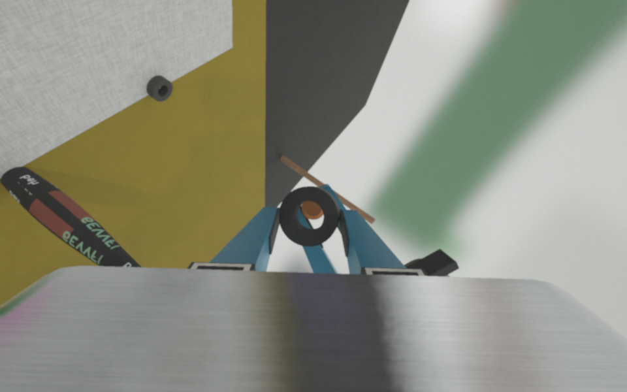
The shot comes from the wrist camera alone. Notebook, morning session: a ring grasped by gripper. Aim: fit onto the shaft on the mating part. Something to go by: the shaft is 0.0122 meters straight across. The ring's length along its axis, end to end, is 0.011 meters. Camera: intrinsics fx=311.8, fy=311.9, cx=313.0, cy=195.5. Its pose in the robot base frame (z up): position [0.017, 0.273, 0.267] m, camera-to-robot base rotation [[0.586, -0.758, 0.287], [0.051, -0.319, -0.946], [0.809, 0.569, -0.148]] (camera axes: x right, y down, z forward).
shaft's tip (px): (313, 208)
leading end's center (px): (311, 214)
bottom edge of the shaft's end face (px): (313, 216)
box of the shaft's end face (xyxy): [305, 200, 321, 216]
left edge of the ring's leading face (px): (284, 213)
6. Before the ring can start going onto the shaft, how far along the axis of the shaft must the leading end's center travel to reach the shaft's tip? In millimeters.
Can't tell exactly when looking along the axis: about 2 to 19 mm. A look from the side would help.
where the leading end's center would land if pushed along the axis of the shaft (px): (311, 212)
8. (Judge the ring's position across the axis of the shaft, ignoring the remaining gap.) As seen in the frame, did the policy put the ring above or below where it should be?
Below
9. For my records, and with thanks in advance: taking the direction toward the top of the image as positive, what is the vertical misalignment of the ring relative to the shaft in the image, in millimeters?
-2.0 mm
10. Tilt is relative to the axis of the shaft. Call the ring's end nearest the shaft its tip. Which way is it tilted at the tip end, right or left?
right
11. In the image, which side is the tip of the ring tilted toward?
Right
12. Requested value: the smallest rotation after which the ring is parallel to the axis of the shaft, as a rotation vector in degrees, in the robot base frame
[7, 3, -6]
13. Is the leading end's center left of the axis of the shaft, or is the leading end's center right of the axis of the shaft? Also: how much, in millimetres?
0.9 mm left
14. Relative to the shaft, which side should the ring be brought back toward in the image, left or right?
Right
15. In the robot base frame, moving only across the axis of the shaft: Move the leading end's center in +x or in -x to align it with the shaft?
+x
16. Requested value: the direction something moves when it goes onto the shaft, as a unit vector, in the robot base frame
[0.31, -0.94, -0.17]
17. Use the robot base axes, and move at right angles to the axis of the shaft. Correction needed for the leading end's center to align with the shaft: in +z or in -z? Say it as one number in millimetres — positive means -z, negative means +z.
0.4
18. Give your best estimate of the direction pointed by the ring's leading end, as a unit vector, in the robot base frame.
[0.40, -0.91, -0.04]
